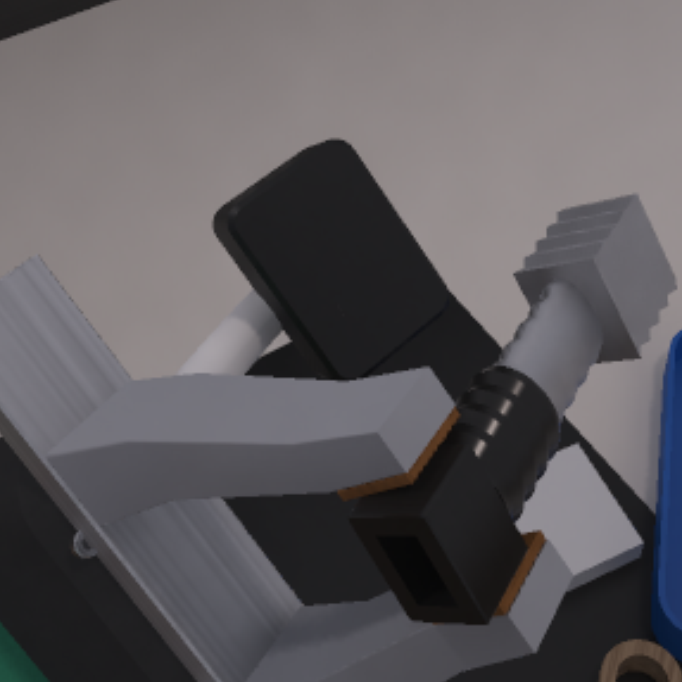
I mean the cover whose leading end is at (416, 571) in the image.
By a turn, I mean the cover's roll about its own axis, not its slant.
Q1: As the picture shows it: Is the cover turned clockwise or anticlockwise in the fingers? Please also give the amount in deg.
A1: Clockwise, 9°
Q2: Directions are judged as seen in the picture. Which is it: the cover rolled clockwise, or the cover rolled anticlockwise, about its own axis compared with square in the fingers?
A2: Clockwise
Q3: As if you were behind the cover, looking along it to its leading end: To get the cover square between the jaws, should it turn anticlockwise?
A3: No
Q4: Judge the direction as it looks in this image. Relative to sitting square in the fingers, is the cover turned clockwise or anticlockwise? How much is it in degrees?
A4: Clockwise, 9°
